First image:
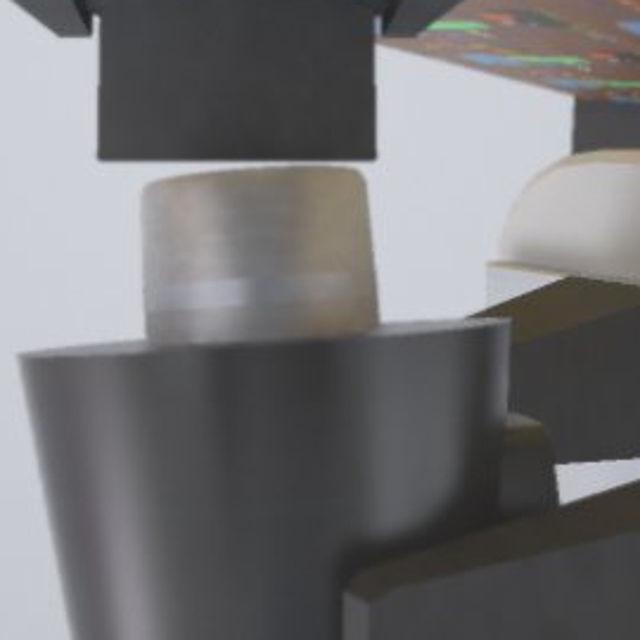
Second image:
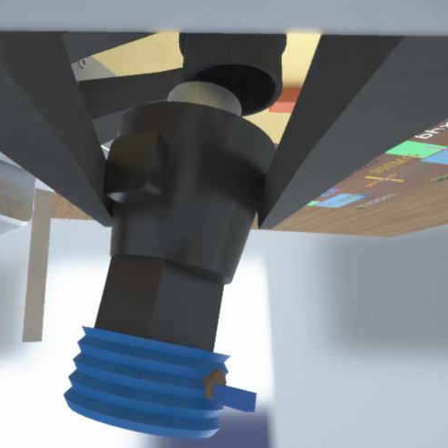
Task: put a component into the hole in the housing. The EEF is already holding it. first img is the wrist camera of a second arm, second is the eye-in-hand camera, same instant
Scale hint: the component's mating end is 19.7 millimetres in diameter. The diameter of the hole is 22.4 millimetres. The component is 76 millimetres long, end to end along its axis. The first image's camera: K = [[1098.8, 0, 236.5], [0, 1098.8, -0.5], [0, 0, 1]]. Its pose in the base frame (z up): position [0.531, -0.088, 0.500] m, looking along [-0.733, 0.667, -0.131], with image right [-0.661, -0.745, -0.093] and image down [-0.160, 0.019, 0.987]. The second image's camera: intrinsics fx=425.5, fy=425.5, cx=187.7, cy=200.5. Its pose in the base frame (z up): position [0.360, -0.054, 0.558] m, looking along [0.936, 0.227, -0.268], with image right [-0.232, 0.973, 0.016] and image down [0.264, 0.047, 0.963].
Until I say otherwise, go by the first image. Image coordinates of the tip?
(252, 179)

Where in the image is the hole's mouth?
(237, 162)

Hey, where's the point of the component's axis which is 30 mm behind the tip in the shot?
(279, 560)

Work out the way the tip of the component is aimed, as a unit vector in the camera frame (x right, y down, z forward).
[-0.07, -0.96, 0.27]

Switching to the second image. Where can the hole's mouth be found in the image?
(231, 92)

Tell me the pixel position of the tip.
(205, 102)

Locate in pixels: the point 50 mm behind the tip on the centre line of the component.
(166, 290)

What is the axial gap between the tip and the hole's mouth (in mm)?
1.5 mm

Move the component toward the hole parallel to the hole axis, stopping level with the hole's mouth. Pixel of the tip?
(205, 97)

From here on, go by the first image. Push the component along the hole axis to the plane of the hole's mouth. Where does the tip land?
(252, 162)

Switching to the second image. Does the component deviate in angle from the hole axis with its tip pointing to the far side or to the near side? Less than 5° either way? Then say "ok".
ok

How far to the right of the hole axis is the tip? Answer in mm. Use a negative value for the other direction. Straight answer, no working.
-6.8

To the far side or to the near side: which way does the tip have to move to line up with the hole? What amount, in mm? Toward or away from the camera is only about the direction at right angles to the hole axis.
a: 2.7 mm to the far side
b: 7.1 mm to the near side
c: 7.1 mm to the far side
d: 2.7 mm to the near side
d

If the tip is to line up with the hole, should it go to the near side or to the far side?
Near side

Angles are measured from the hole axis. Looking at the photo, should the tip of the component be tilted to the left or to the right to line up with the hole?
To the left.

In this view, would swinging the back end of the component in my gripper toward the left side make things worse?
Yes
